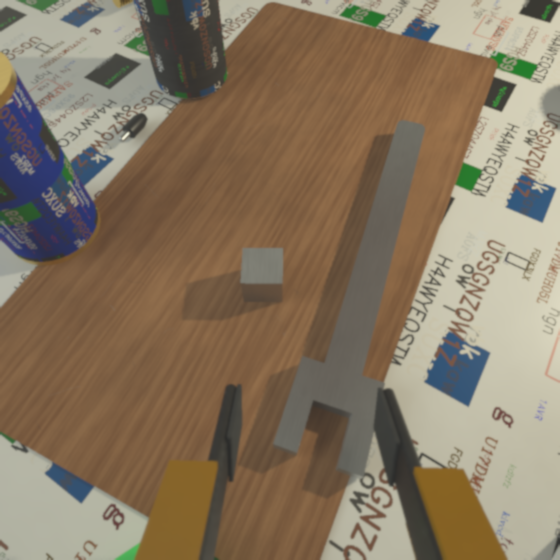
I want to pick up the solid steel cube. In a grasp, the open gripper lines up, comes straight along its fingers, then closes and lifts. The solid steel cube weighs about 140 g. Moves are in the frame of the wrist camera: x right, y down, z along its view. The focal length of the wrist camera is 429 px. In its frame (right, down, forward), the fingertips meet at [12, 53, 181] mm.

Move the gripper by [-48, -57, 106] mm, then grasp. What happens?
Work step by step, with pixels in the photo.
Open fingertips: [184, 272] and [268, 274]
Their height above the table: 12 mm
Way in: a finger hits the solid steel cube at [267, 283].
Answer: A finger hits the solid steel cube on the way in.
